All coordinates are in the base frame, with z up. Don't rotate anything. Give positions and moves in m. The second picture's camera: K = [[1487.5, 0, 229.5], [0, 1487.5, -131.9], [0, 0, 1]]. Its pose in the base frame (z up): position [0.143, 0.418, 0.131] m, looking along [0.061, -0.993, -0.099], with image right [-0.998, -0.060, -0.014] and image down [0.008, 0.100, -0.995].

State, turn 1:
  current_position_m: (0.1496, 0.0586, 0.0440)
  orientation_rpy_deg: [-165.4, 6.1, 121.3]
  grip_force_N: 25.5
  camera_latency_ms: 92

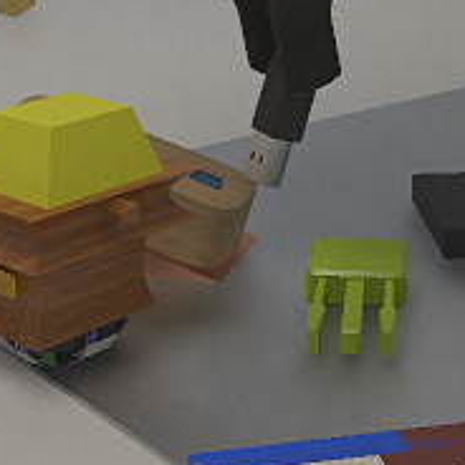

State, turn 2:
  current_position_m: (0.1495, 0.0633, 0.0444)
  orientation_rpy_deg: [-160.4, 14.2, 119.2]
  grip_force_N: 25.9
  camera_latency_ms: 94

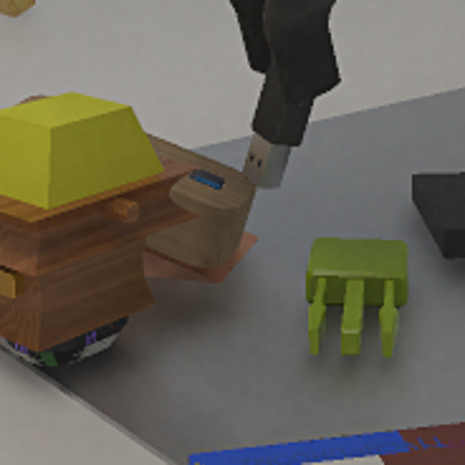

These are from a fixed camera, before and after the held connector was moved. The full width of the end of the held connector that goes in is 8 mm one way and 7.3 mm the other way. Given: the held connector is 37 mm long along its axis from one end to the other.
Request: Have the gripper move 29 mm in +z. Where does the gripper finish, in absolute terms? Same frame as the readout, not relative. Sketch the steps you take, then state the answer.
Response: Now at (0.1495, 0.0633, 0.0444)
Move by (0.0000, 0.0000, 0.0290)
x: 0.1495 + 0.0000 = 0.1495
y: 0.0633 + 0.0000 = 0.0633
z: 0.0444 + 0.0290 = 0.0734
Answer: (0.1495, 0.0633, 0.0734)

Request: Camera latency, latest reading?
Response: 94 ms
